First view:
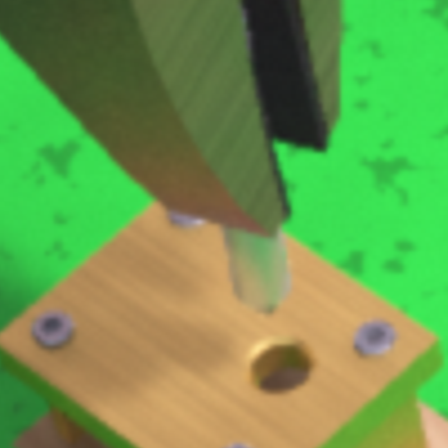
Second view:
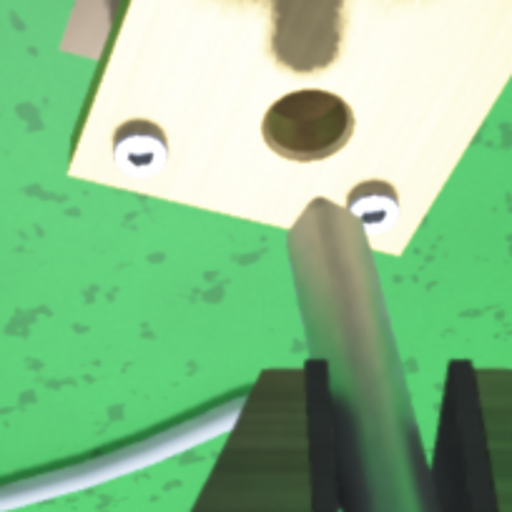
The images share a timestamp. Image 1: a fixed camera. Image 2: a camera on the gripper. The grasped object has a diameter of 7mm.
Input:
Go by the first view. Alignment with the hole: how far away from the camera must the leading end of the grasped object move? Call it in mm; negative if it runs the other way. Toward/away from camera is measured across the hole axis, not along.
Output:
0.0

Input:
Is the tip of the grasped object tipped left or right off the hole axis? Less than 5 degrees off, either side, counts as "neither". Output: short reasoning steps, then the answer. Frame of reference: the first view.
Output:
Tip at (266, 309)
10 mm back along its center line: (256, 252)
If it were straight, that would be at (253, 257)
The difference has a component of 3.5 px right
At about 8.5 px/mm, that's 3.5 / 8.5 = 0.4 mm
Its tail end leans asin(0.4 / 10) = 2° that way, so its tip points left
Answer: neither

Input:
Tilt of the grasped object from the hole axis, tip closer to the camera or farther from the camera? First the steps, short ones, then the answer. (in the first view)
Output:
If it were straight, the grasped object would be seen about 40° from end-on
It's seen about 43° from end-on
Its tail end leans 43 - 40 = 3° farther from the camera, so its tip points closer to the camera
Answer: closer
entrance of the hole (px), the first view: (279, 364)
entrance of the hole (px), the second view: (308, 126)
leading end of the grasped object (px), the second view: (318, 204)
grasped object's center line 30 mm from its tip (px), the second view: (382, 478)
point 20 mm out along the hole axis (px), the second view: (327, 277)
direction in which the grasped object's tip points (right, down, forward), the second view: [-0.11, -0.70, 0.71]
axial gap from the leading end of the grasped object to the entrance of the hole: 10.8 mm
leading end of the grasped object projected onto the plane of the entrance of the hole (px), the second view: (308, 126)
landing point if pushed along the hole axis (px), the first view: (280, 364)
